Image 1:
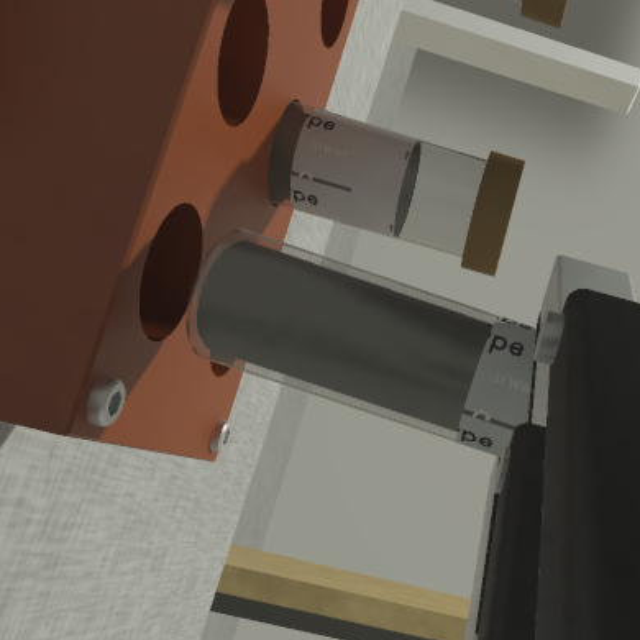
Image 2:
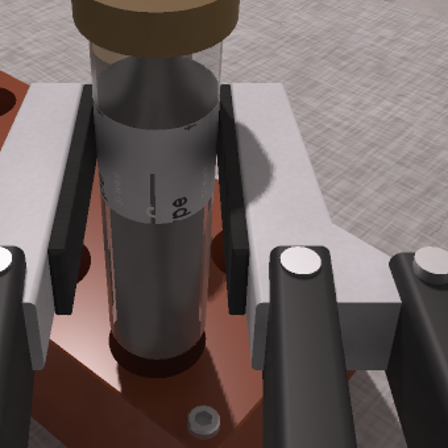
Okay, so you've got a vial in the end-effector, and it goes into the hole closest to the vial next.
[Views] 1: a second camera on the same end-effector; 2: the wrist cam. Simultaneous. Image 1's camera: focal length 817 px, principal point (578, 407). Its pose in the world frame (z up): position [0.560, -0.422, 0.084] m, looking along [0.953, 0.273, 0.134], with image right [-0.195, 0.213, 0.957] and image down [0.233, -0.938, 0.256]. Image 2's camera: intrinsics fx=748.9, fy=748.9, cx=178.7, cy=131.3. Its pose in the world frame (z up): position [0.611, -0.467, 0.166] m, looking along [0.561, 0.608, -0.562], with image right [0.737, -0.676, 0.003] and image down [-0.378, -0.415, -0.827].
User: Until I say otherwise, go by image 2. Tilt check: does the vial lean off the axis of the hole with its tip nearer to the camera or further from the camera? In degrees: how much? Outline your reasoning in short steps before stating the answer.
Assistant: Tip at (157, 320)
50 mm back along its center line: (156, 138)
If it were straight, that would be at (154, 120)
The difference has a component of 17.0 px nearer to the camera
At about 3.31 px/mm, that's 17.0 / 3.31 = 5.1 mm
Its tail end leans asin(5.1 / 50) = 6° that way, so its tip points further from the camera
=> further, 6 degrees

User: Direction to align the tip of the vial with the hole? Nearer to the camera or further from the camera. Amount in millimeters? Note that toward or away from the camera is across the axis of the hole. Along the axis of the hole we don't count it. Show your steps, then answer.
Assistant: Image 2: tip at (157, 320), hole at (157, 337)
Image 1: tip at (218, 291), hole at (173, 273)
Let g be the gap along the axis, d the offset away from image 2's camera, and s the offset to the right in image 2
s ≈ 0.2 mm
In image 2 it looks 3.5 mm out along the axis: 0.65 g + 0.76 d = 3.5
In image 1 it looks 6.4 mm out along the axis: 0.94 g + 0.29 d + 0.18 s = 6.4
Solving: g = 7.3 mm, d = -1.6 mm
=> further, 1.6 mm

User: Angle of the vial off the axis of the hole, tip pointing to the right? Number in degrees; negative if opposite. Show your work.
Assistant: Tip at (157, 320)
50 mm back along its center line: (156, 138)
If it were straight, that would be at (154, 120)
The difference has a component of 2.3 px to the right
At about 5.92 px/mm, that's 2.3 / 5.92 = 0.4 mm
Its tail end leans asin(0.4 / 50) = 0° that way
=> 0
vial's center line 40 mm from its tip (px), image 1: (477, 378)
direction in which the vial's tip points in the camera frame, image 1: [-0.95, -0.32, -0.05]
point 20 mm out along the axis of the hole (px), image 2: (156, 271)
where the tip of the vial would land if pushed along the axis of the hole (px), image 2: (158, 343)
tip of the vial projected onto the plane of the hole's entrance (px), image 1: (168, 278)
